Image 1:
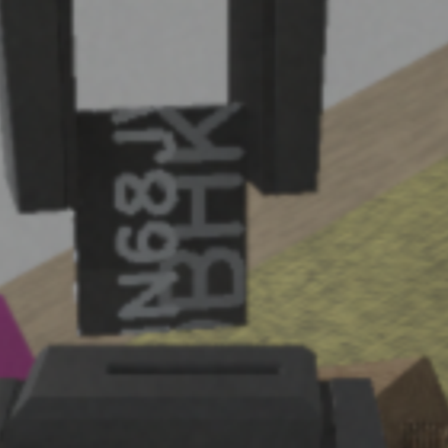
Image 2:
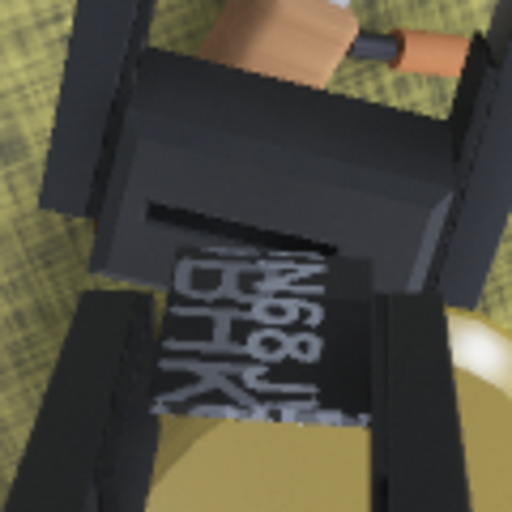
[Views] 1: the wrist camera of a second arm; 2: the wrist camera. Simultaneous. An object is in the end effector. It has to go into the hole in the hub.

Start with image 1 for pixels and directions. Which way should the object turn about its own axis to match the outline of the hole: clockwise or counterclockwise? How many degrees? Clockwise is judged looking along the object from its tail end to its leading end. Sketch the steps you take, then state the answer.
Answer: Across its leading end, its midline runs from [77, 336] to [247, 324]
Matched to the hole, that would run from [78, 330] to [248, 330]
So it's rolled about 11° counterclockwise
Final answer: 11 deg clockwise

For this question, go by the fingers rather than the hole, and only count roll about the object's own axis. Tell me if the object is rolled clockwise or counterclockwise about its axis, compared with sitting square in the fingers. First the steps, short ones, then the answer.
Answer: Across its leading end, its midline runs from [77, 336] to [247, 324]
Square in the fingers, that would run from [78, 338] to [245, 322]
So it's rolled about 4° clockwise
Final answer: Clockwise
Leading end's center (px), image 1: [163, 330]
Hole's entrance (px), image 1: [194, 368]
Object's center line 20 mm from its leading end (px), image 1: [160, 193]
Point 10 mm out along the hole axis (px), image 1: [193, 303]
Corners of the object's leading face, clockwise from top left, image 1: [77, 333], [245, 321], [248, 327], [78, 338]
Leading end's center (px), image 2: [275, 258]
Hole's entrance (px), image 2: [242, 234]
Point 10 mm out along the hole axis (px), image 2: [236, 276]
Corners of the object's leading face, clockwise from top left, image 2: [177, 244], [373, 257], [371, 272], [177, 259]
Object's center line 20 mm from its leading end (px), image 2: [265, 350]
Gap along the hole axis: 6.6 mm
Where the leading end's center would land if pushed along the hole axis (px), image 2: [278, 231]
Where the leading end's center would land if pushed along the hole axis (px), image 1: [164, 373]
